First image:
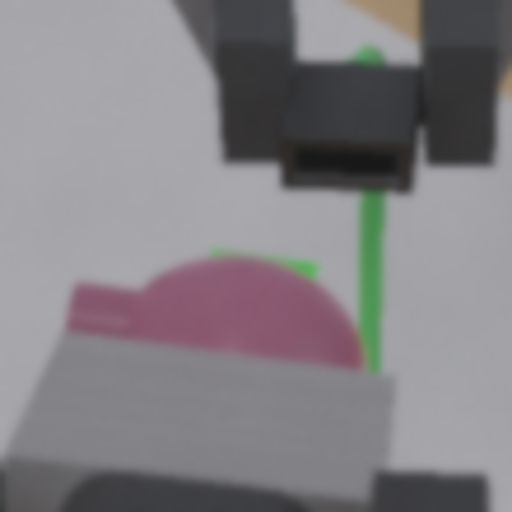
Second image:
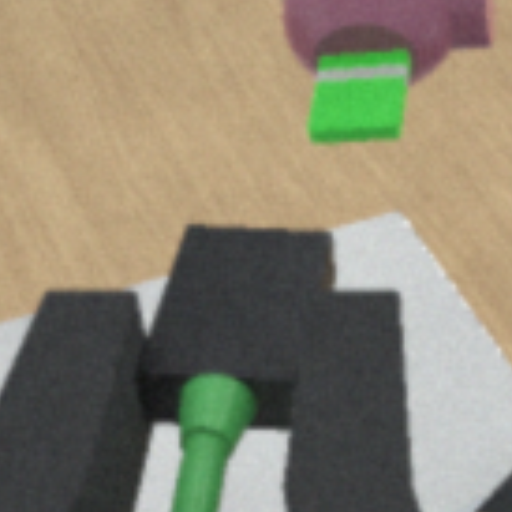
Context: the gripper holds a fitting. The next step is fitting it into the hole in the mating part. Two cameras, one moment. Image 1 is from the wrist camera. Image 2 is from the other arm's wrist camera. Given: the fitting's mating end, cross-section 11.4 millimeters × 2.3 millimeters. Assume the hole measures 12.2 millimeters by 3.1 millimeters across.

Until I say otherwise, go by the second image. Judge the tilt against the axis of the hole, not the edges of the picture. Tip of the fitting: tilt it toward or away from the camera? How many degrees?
Toward, 5°
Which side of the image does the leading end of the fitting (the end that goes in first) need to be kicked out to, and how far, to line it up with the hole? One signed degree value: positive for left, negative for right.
3°
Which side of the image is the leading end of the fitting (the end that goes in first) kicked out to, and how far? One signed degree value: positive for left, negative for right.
-3°
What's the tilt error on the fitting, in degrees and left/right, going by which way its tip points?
3° right
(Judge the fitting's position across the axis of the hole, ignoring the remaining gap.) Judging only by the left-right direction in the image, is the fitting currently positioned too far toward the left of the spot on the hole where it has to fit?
No
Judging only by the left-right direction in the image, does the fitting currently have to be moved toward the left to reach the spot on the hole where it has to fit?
Yes
